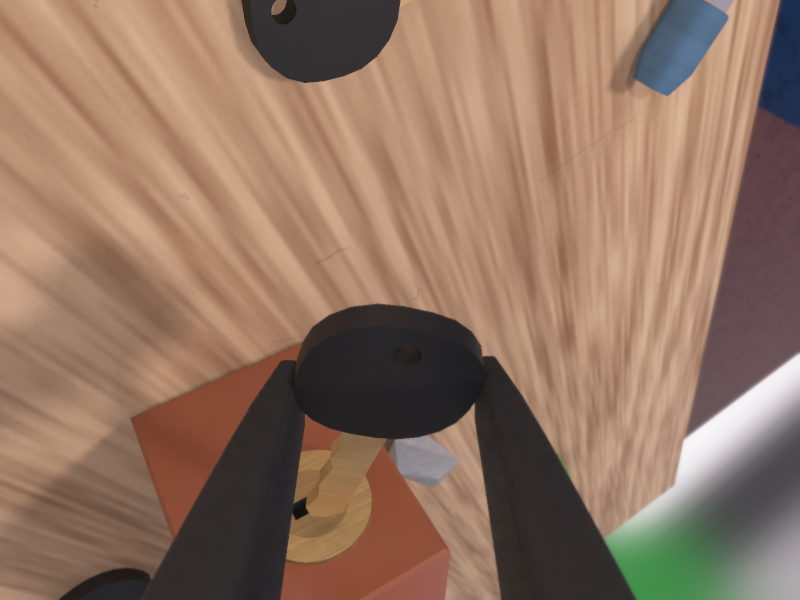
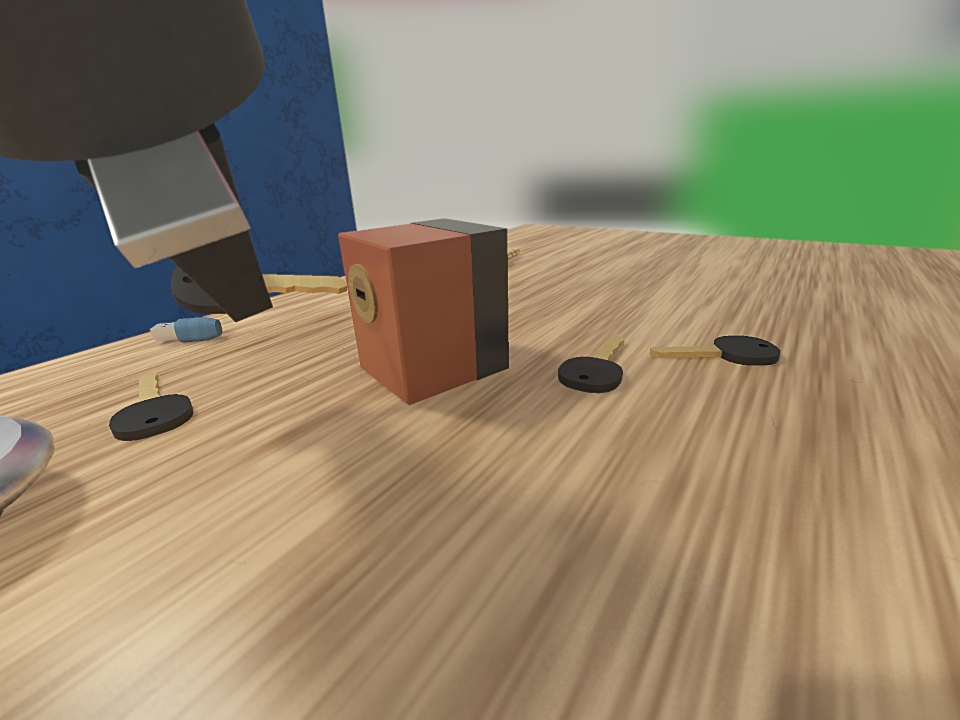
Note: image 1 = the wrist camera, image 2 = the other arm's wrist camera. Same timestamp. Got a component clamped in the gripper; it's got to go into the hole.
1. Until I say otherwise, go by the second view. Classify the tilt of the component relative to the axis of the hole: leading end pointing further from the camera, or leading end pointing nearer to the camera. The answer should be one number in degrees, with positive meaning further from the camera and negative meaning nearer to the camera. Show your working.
If it were straight, the component would be seen about 71° from end-on
It's seen about 85° from end-on
Its tail end leans 85 - 71 = 14° further from the camera, so its leading end points nearer to the camera
So: -14
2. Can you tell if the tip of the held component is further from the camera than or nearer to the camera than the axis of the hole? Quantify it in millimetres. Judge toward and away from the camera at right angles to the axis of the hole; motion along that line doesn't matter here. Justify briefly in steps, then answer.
The second view: leading end at [346, 286], hole at [360, 294]
The first view: leading end at [317, 509], hole at [312, 502]
Let g be the gap along the axis, d the offset away from the second view's camera, and s the offset downward in the second view
s ≈ -3.9 mm
In the second view it looks 4.3 mm out along the axis: 0.94 g + 0.35 d = 4.3
In the first view it looks 0.6 mm across the axis (right is positive): 0.88 d - 0.47 s = 0.6
Solving: g = 5.1 mm, d = -1.4 mm
So: 1.4 mm nearer
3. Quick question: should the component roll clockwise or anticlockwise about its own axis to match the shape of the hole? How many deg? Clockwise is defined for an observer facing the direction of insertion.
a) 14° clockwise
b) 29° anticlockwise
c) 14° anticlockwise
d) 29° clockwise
b
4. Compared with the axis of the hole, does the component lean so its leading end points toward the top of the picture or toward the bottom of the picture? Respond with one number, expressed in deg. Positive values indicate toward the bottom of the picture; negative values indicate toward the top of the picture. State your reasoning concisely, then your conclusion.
Leading end at [346, 286]
50 mm back along its center line: [190, 283]
If it were straight, that would be at [194, 317]
The difference has a component of 36.2 px toward the top of the picture
At about 3.21 px/mm, that's 36.2 / 3.21 = 11.3 mm
Its tail end leans asin(11.3 / 50) = 13° that way, so its leading end points toward the bottom of the picture
So: +13
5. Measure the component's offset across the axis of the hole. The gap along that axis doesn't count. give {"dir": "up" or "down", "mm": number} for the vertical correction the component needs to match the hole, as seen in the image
{"dir": "down", "mm": 3.9}
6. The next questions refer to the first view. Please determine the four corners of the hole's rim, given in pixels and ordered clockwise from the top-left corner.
[288, 506], [328, 485], [336, 499], [295, 520]
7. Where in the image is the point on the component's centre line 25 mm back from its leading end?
[354, 440]
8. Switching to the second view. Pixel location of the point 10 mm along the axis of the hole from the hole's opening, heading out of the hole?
[335, 299]
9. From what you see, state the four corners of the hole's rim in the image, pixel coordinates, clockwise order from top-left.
[355, 287], [364, 292], [366, 300], [357, 296]
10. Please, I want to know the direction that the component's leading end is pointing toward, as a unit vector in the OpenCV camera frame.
[0.93, -0.04, 0.36]
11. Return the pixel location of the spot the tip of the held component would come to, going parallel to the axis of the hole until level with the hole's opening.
[359, 283]
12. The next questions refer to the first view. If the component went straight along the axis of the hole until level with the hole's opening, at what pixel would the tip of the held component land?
[320, 521]
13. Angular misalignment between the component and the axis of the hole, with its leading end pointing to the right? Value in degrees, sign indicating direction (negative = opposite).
-19
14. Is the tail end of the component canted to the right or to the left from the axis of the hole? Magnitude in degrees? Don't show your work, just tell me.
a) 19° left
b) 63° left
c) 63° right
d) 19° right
d
